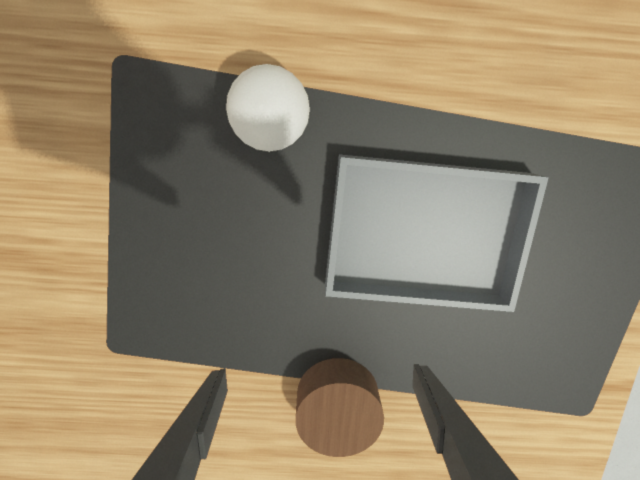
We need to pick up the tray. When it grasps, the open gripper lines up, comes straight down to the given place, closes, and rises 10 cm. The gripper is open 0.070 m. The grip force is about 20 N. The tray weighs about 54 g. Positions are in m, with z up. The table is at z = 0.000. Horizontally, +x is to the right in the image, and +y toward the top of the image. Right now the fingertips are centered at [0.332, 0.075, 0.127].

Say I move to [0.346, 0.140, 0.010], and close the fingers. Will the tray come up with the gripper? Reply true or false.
false

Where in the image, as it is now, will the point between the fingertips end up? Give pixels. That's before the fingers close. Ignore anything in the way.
[340, 166]

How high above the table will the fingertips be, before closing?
0.010 m

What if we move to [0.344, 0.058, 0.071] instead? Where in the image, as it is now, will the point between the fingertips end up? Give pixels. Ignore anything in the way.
[342, 339]

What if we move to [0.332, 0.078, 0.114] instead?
[319, 349]
